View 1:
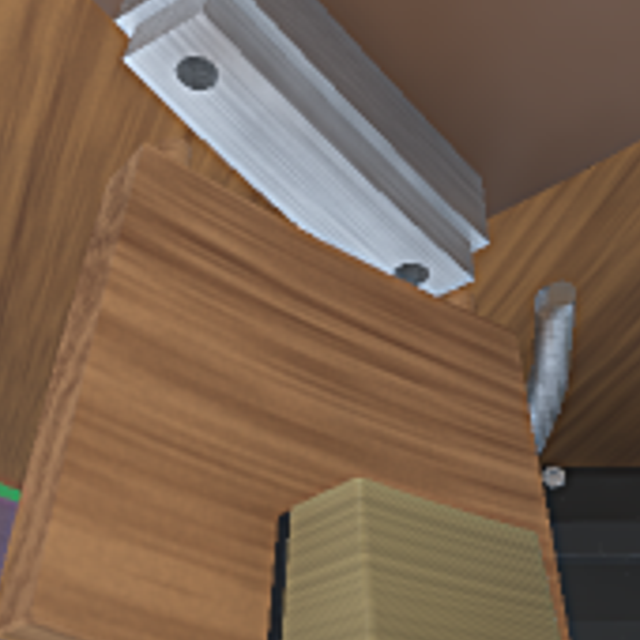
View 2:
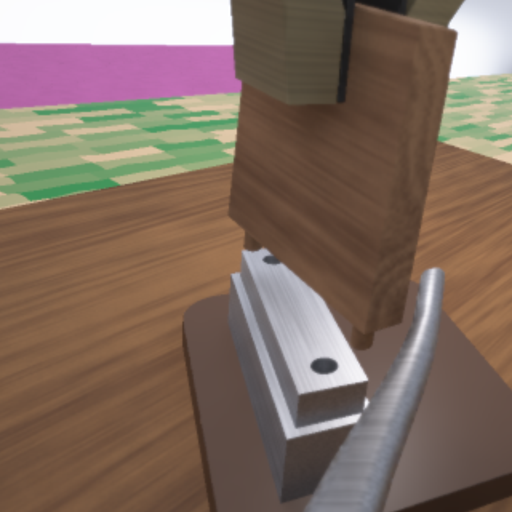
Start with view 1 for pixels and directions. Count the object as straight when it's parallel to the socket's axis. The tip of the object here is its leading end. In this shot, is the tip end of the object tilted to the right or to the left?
It's tilted to the left.
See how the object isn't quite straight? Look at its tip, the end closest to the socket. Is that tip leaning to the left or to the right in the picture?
Left
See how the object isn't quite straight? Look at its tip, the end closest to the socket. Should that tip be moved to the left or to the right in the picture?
Right
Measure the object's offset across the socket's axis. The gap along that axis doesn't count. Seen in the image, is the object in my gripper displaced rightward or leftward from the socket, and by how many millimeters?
Rightward, 2.2 mm
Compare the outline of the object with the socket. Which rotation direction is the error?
Counterclockwise
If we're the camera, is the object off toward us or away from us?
away from us
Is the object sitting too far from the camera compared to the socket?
Yes
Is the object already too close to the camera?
No
